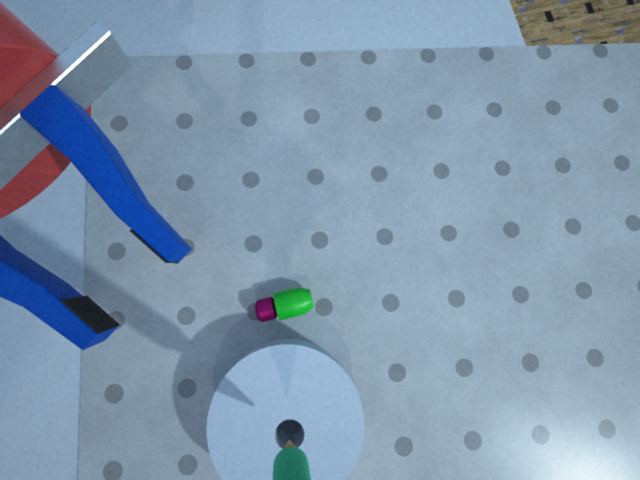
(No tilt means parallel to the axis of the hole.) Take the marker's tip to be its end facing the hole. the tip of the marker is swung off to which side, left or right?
left
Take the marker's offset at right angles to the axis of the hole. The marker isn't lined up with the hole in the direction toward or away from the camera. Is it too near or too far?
Too near
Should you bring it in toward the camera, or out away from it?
Out away from it
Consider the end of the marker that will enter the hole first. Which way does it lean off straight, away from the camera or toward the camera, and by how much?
Away from the camera, 2°
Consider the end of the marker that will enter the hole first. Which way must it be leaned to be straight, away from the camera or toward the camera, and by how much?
Toward the camera, 2°
